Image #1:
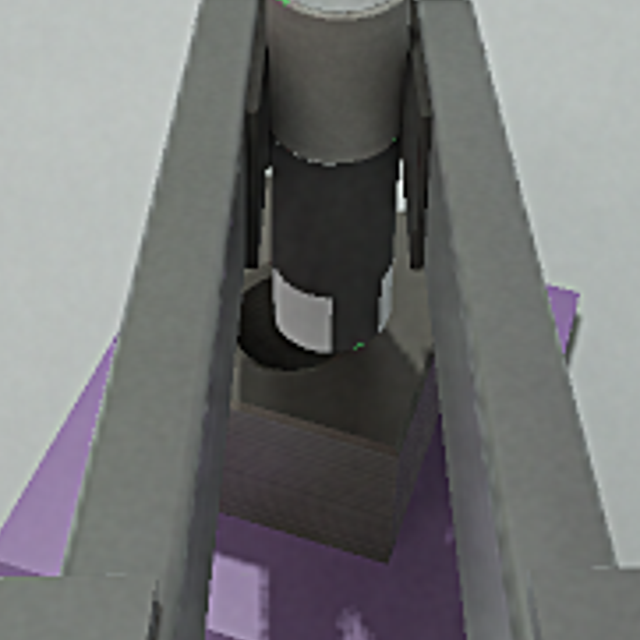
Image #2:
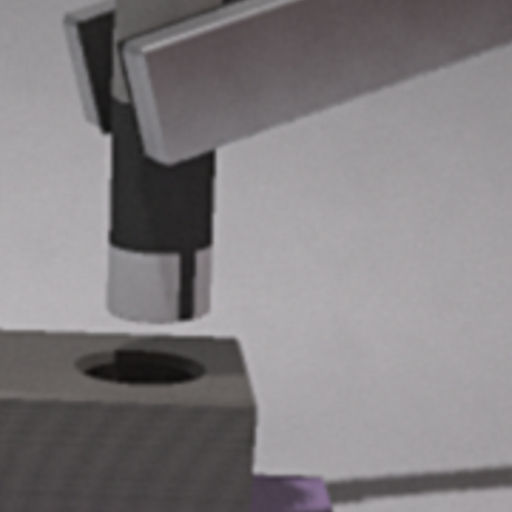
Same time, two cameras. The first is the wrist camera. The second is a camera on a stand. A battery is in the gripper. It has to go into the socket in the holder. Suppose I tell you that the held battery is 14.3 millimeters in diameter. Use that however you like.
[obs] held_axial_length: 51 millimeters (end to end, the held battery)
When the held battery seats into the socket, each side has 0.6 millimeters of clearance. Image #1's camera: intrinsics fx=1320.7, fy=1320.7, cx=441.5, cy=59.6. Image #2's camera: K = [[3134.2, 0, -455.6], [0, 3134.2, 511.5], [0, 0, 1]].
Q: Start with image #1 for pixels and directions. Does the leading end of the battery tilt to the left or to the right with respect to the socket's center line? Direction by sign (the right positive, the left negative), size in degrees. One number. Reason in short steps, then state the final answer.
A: Leading end at (331, 307)
30 mm back along its center line: (335, 123)
If it were straight, that would be at (337, 129)
The difference has a component of 1.5 px to the left
At about 9.37 px/mm, that's 1.5 / 9.37 = 0.2 mm
Its rear end leans asin(0.2 / 30) = 0° that way
So: 0
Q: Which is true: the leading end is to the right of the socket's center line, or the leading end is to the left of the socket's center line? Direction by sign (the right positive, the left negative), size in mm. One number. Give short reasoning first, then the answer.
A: Leading end at (331, 307), socket at (292, 313)
Gap along the axis ≈ 6.6 mm
Pushed straight in, it lands at (330, 340)
Its miss has a component of 38.2 px to the right
Scale that way ≈ 7.98 px/mm
Offset = 38.2 / 7.98 = 4.8 mm
So: 4.8
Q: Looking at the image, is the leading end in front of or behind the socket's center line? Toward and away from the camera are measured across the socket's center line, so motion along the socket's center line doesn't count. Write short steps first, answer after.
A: Image #1: leading end at (331, 307), socket at (292, 313)
Image #2: leading end at (158, 311), socket at (139, 367)
Let g be the gap along the axis, d the offset away from image #1's camera, and s the offset to the right in image #1
s ≈ 4.8 mm
In image #1 it looks 0.7 mm out along the axis: 0.62 g + 0.79 d - 0.02 s = 0.7
In image #2 it looks 8.0 mm out along the axis: 0.96 g - 0.1 d + 0.25 s = 8.0
Solving: g = 6.6 mm, d = -4.2 mm
So: In front
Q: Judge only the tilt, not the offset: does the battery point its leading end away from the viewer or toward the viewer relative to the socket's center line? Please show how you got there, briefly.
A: Leading end at (331, 307)
30 mm back along its center line: (335, 123)
If it were straight, that would be at (337, 129)
The difference has a component of 6.2 px away from the viewer
At about 6.5 px/mm, that's 6.2 / 6.5 = 1.0 mm
Its rear end leans asin(1.0 / 30) = 2° that way, so its leading end points toward the viewer
So: Toward
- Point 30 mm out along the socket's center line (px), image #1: (293, 145)
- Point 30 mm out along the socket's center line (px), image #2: (152, 155)
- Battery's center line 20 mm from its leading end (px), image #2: (162, 171)
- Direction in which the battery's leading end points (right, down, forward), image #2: [0.03, 0.94, 0.33]
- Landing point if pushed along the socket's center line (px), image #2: (155, 356)
